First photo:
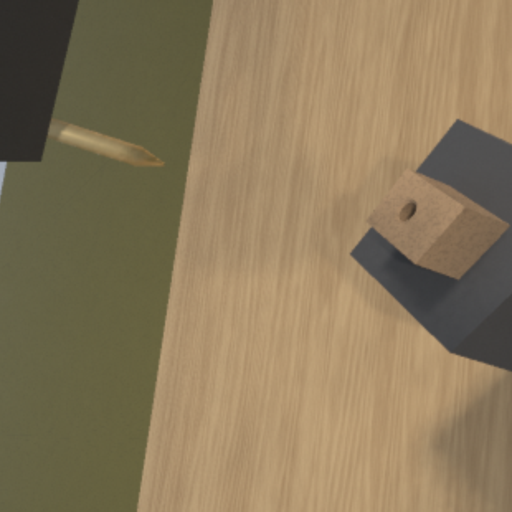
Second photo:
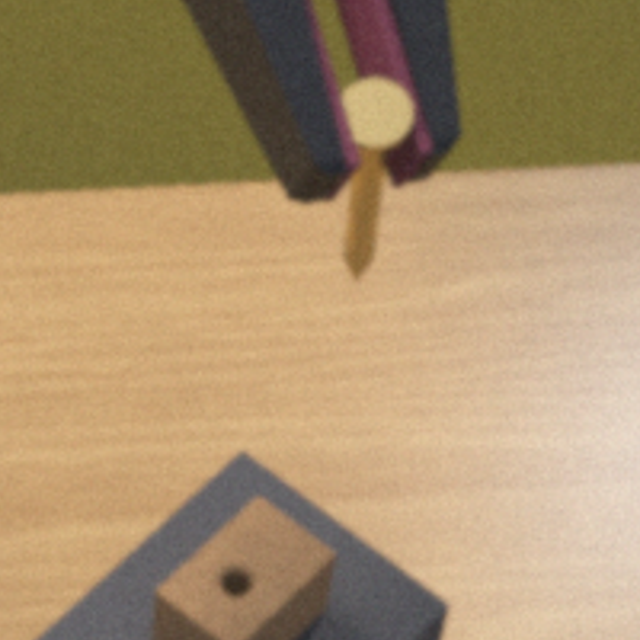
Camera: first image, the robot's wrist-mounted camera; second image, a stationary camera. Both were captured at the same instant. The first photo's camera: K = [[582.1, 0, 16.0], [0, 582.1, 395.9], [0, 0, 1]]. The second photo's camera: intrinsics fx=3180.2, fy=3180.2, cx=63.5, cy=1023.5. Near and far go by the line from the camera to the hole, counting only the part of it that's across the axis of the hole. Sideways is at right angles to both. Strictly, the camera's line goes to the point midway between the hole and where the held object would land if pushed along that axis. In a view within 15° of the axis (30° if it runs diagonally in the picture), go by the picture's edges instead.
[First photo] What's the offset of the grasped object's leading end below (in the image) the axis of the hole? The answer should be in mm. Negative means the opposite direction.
9.8

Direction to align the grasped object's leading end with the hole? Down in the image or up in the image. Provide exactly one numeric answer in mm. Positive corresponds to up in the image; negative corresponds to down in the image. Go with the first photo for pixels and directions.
9.8

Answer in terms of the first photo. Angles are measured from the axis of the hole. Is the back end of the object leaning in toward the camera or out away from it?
away

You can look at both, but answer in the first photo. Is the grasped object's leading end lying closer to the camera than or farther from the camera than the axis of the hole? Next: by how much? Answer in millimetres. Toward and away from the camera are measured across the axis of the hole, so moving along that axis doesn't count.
6.3 mm closer

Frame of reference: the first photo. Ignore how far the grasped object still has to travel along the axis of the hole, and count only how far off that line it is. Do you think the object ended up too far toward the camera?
Yes
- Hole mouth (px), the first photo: (405, 211)
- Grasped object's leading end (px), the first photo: (164, 164)
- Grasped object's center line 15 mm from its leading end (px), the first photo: (106, 146)
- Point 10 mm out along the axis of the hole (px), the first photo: (378, 200)
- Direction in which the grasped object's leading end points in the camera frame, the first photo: [0.96, 0.26, 0.11]
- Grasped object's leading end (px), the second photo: (356, 279)
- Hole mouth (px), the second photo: (236, 581)
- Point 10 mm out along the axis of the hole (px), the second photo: (241, 547)
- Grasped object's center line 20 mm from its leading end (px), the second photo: (364, 207)
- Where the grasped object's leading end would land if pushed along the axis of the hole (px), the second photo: (306, 579)
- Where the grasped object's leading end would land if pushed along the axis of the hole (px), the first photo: (400, 250)

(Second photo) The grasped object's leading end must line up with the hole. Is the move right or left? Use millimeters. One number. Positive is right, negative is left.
-11.4

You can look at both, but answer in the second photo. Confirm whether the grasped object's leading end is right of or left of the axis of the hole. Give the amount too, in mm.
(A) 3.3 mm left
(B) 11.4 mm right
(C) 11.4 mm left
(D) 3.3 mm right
B
